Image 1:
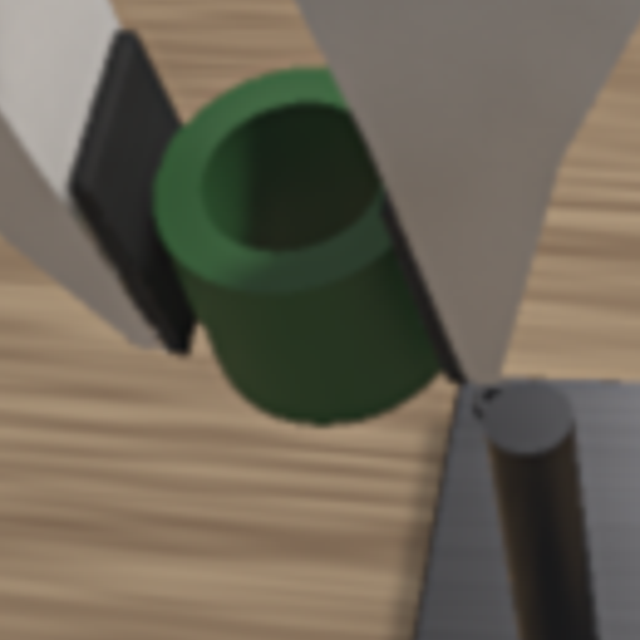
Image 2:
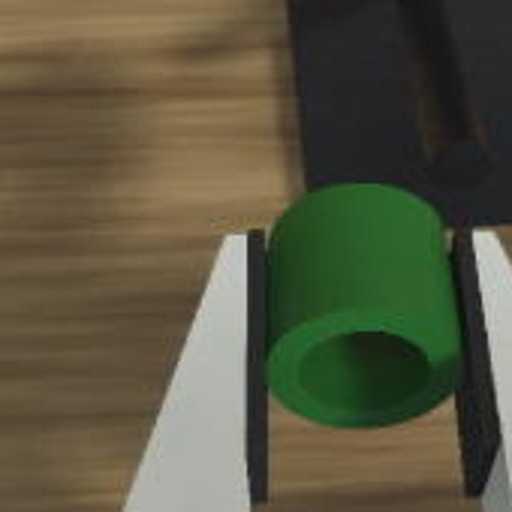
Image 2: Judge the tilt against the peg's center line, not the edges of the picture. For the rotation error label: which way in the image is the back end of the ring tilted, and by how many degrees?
Left, 2°

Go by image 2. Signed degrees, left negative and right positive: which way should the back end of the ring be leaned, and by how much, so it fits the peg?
+2°

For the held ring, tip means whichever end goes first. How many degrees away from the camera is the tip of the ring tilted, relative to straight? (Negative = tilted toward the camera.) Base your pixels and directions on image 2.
-9°

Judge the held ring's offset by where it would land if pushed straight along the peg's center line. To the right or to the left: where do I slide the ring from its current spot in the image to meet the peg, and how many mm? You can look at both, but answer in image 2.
To the right, 13.6 mm
